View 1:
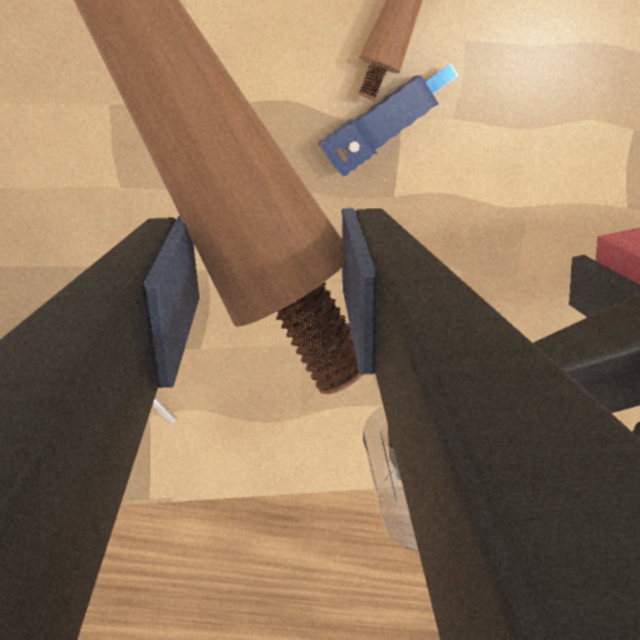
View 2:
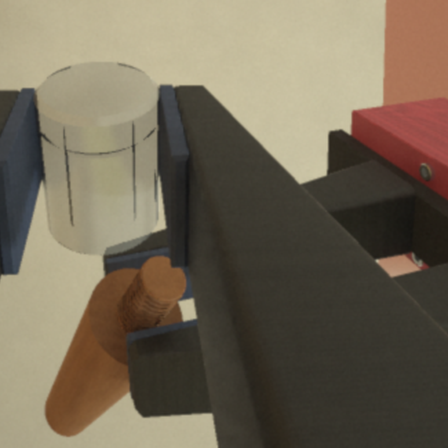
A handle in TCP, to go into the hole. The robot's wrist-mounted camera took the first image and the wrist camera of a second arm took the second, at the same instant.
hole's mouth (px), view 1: (405, 429)
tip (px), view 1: (345, 376)
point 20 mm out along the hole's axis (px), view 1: (389, 348)
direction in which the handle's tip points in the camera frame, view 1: [0.50, 0.87, 0.04]
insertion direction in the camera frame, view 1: [0.21, 0.92, 0.33]
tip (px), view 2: (164, 277)
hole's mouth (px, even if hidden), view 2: (103, 215)
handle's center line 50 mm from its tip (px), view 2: (94, 374)
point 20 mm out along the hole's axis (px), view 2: (107, 302)
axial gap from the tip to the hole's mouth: 26.5 mm
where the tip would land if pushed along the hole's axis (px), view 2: (166, 171)
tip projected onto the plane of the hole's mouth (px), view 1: (374, 494)

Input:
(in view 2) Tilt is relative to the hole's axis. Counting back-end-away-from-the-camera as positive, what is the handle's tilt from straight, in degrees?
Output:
14 degrees

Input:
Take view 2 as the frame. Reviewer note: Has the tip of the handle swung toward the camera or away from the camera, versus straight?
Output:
The tip has swung 14° toward the camera.

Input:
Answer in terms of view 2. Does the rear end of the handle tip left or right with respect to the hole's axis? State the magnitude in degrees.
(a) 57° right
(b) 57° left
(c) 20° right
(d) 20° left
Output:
d

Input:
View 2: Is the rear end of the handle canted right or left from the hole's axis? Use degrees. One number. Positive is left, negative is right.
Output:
20

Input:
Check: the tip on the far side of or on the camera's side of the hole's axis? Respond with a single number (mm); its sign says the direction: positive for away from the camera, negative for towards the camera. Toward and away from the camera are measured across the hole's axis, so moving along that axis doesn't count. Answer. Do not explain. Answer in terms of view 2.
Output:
11.2
